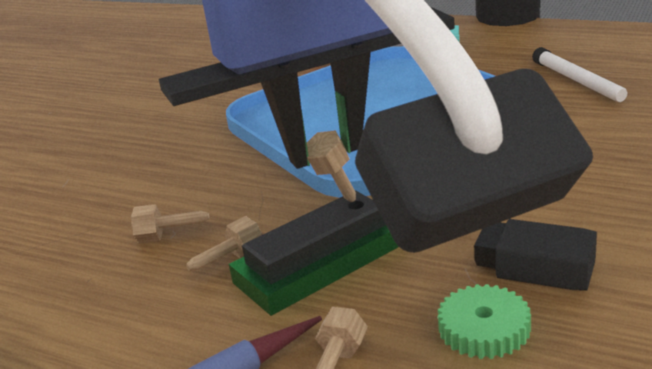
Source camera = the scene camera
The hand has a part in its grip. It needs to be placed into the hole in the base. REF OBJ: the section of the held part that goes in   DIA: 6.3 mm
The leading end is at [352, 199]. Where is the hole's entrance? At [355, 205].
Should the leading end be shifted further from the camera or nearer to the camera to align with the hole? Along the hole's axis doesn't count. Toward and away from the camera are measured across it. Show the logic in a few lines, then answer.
Leading end at [352, 199], hole at [355, 205]
Gap along the axis ≈ 0.8 mm
Pushed straight in, it lands at [352, 200]
Its miss has a component of 4.7 px further from the camera
Scale that way ≈ 1.05 px/mm
Offset = 4.7 / 1.05 = 4.5 mm
Final answer: Nearer
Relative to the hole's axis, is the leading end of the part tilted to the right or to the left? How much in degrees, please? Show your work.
Leading end at [352, 199]
30 mm back along its center line: [328, 157]
If it were straight, that would be at [345, 145]
The difference has a component of 18.0 px to the left
At about 2.12 px/mm, that's 18.0 / 2.12 = 8.5 mm
Its tail end leans asin(8.5 / 30) = 16° that way, so its leading end points to the right
Final answer: Right, 16 degrees
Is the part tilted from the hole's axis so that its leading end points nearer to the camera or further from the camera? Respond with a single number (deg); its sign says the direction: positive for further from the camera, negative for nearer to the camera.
13
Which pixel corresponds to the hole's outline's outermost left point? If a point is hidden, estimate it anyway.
[347, 206]
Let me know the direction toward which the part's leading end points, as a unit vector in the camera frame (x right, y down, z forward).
[0.38, 0.67, 0.64]
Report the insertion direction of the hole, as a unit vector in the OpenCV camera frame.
[0.12, 0.86, 0.49]
